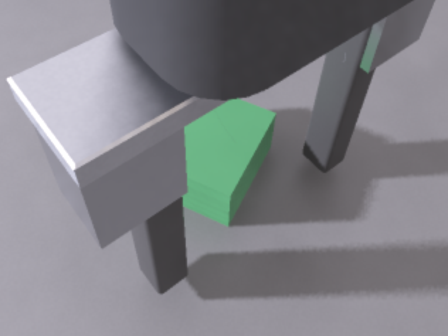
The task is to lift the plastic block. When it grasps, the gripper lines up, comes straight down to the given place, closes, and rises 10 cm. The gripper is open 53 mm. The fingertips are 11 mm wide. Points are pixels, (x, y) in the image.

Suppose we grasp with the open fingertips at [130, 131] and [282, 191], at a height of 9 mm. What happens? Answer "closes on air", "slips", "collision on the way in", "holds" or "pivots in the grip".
holds
